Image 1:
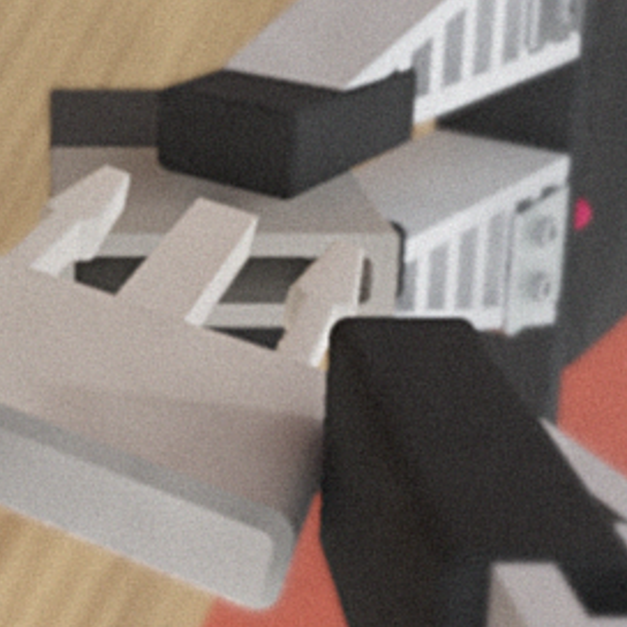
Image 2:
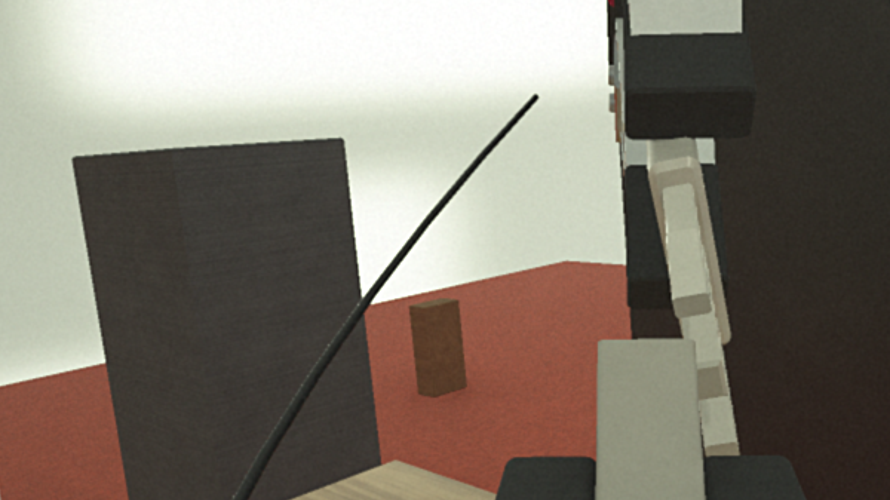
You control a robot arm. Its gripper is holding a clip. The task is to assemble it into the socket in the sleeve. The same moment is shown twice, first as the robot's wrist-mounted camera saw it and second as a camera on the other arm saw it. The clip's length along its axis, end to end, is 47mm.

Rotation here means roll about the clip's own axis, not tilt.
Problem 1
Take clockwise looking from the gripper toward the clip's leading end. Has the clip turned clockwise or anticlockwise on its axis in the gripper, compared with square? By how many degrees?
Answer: 11.1° clockwise
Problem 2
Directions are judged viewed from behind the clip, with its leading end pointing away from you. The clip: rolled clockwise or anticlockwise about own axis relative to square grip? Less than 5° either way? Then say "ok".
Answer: Clockwise
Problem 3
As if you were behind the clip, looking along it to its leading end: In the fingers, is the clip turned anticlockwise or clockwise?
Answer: Clockwise
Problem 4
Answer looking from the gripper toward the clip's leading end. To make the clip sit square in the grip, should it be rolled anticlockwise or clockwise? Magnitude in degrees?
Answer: 11.1° anticlockwise
